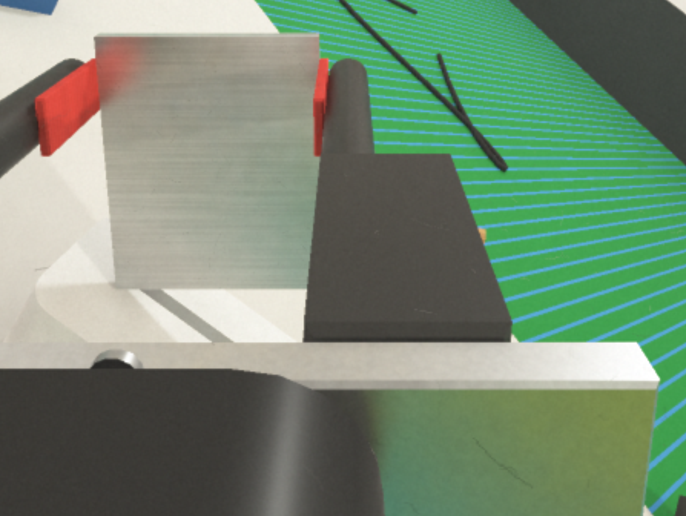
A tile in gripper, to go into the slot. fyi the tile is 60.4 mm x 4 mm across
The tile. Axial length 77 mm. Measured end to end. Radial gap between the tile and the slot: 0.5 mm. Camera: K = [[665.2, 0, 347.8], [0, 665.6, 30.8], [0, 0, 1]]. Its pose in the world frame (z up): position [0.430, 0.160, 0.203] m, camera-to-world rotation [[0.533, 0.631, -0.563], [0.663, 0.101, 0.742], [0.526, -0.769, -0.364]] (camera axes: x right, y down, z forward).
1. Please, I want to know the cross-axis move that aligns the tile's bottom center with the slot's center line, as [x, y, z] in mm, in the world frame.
[2.2, 0.4, 0.0]

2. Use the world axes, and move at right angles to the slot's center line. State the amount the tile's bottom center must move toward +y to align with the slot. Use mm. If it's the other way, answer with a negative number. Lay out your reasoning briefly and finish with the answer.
Move to the right ≈ 2.1 mm, along [0.84, 0.54, 0.00]
Move further from the camera ≈ -0.8 mm, along [-0.54, 0.84, 0.00]
y: 2.1 × 0.54 + -0.8 × 0.84 = 0.5 mm
Final answer: 0.5

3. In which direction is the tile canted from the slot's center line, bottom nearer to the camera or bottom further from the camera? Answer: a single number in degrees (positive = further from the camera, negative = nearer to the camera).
-3

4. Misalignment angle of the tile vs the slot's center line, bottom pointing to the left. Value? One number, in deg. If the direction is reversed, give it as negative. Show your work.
Bottom at (219, 285)
50 mm back along its center line: (212, 127)
If it were straight, that would be at (304, 168)
The difference has a component of 100.6 px to the left
At about 3.63 px/mm, that's 100.6 / 3.63 = 27.7 mm
Its top leans asin(27.7 / 50) = 34° that way, so its bottom points to the right
Final answer: -34

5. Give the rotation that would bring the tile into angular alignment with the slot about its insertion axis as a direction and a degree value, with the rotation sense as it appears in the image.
clockwise 12 deg

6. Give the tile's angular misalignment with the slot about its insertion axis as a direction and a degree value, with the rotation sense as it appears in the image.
anticlockwise 12 deg

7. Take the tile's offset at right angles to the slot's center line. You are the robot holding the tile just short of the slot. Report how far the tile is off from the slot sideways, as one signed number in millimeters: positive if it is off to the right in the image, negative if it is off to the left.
-2.1 mm

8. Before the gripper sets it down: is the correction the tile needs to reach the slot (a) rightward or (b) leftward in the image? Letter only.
a

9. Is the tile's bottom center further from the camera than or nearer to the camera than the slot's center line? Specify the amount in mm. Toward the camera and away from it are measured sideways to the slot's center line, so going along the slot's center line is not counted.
further, 0.8 mm

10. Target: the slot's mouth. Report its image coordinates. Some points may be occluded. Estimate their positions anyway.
(199, 325)

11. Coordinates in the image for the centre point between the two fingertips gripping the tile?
(211, 81)

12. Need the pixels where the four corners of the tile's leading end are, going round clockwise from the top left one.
(120, 281), (321, 281), (321, 289), (116, 289)

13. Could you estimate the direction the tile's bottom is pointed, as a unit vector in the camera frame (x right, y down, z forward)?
[0.00, 0.97, 0.22]

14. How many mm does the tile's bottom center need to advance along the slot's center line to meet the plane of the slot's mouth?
16.2 mm

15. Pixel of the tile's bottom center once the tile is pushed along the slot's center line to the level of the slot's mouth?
(195, 319)
